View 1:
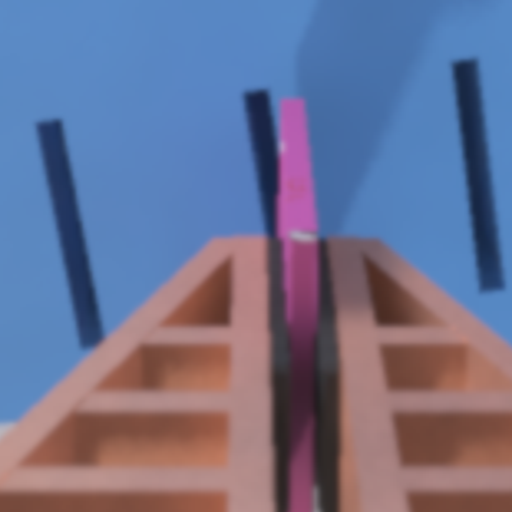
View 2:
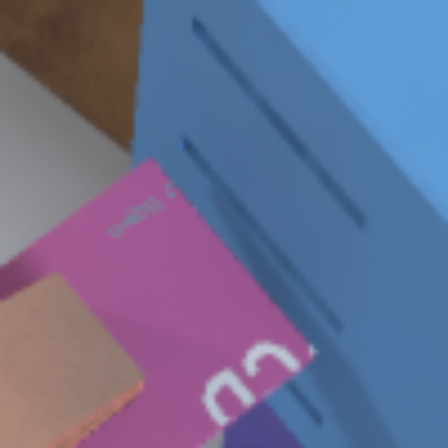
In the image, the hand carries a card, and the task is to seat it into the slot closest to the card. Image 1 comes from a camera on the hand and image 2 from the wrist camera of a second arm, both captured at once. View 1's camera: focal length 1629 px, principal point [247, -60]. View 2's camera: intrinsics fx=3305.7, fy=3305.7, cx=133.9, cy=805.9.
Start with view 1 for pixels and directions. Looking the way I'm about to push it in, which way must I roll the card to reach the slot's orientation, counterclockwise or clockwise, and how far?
Counterclockwise, 9°.

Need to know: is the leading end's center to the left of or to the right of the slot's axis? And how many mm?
1 mm right

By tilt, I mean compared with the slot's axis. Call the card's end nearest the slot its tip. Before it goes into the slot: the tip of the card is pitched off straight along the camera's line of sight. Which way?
Away from the lens

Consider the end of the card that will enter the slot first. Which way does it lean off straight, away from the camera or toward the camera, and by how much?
Away from the camera, 4°
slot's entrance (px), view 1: [274, 207]
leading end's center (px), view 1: [290, 220]
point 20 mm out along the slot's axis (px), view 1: [281, 312]
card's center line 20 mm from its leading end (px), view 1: [297, 315]
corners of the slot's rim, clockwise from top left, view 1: [242, 92], [268, 88], [305, 318], [279, 321]
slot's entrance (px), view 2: [260, 233]
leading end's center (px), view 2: [232, 258]
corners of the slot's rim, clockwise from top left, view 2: [181, 131], [343, 323], [340, 336], [180, 144]
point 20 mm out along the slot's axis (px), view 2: [86, 347]
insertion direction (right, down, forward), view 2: [0.80, -0.56, 0.22]
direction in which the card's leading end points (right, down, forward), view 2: [0.76, -0.61, 0.24]
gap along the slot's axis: 3 mm
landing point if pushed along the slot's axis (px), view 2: [259, 240]
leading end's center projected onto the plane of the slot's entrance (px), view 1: [289, 205]

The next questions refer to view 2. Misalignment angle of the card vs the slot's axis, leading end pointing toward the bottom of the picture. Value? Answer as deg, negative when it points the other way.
-3

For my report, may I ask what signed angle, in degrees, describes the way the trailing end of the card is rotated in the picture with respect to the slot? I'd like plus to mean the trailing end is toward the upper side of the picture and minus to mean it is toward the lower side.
-3°
